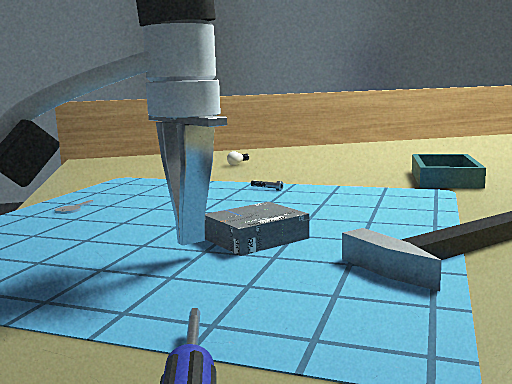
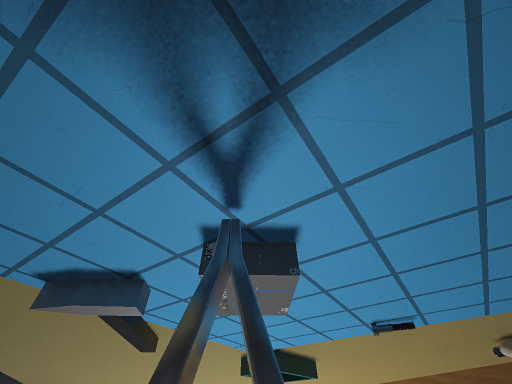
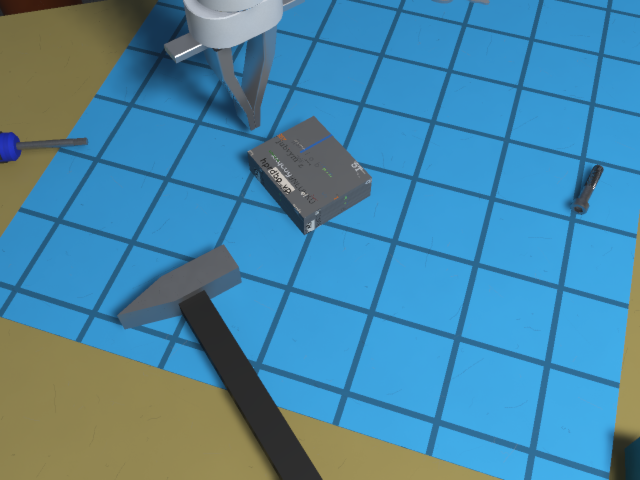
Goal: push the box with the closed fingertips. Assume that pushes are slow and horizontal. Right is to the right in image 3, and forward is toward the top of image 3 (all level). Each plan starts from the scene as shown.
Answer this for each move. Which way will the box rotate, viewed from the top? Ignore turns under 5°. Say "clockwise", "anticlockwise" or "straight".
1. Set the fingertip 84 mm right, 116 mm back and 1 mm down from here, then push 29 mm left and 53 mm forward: straight
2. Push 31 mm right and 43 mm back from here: anticlockwise
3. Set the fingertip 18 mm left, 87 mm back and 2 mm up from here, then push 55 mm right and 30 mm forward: straight
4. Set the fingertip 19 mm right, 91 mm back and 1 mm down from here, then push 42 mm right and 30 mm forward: anticlockwise
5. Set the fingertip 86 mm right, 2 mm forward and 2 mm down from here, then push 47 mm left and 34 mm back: anticlockwise
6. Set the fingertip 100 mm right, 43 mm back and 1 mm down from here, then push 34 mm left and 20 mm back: clockwise
